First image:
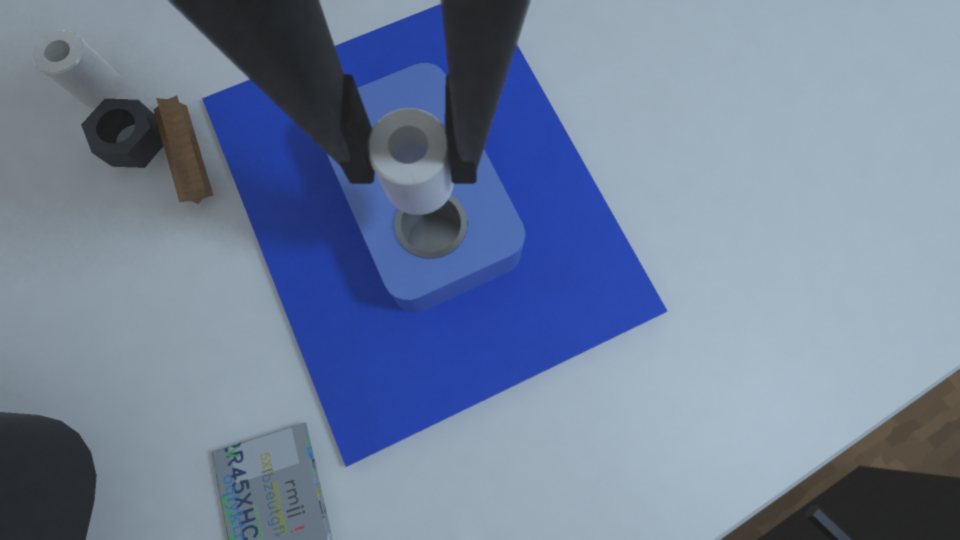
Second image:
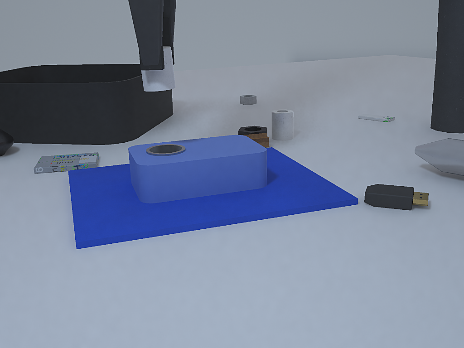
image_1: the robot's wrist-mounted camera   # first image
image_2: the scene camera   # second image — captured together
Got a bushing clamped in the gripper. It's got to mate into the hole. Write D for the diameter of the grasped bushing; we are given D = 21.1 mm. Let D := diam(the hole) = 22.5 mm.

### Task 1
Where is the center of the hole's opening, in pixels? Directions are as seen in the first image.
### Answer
(430, 223)

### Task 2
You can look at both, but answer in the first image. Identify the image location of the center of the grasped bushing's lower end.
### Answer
(418, 181)

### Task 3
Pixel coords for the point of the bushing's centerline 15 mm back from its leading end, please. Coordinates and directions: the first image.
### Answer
(413, 162)

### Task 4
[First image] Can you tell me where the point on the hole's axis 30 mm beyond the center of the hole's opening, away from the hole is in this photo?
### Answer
(423, 191)

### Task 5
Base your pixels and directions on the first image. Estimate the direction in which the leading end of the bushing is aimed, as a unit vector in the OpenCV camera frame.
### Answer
[0.00, 0.20, 0.98]

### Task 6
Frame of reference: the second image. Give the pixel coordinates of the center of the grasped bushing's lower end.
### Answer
(159, 88)

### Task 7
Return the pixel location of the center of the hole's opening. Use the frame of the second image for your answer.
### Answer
(165, 149)

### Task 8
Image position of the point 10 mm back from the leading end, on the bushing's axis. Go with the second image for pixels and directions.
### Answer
(158, 73)

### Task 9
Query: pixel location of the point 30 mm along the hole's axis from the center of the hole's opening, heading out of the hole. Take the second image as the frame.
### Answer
(162, 105)

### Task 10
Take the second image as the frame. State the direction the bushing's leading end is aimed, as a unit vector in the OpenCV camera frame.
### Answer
[0.08, 0.95, 0.30]

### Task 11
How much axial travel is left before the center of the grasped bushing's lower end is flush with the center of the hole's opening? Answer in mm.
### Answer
41.2 mm

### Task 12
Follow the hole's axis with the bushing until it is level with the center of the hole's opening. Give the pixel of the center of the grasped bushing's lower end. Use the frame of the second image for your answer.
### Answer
(164, 148)

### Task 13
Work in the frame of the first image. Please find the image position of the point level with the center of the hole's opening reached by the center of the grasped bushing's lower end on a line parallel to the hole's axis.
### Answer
(430, 226)

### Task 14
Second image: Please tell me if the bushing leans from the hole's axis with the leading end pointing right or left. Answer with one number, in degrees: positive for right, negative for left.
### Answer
3

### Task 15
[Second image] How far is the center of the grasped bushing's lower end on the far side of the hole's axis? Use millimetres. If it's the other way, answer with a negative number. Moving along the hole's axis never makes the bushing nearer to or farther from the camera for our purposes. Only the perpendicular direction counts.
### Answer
0.5

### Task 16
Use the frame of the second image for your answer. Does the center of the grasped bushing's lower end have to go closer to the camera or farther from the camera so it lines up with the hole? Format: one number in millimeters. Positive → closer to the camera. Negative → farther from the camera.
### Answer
0.5

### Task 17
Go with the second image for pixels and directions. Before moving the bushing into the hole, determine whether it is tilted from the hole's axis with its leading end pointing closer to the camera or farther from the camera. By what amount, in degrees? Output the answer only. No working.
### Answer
1° closer
